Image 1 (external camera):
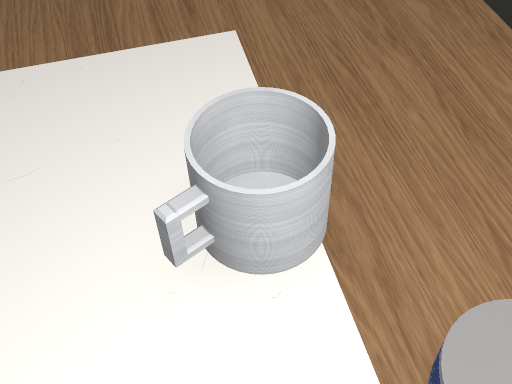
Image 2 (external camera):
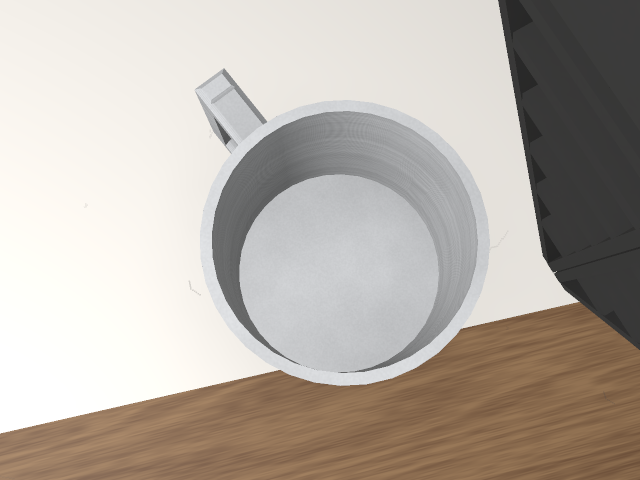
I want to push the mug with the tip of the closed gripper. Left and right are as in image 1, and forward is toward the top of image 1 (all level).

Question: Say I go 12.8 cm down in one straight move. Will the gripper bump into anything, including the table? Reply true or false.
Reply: true
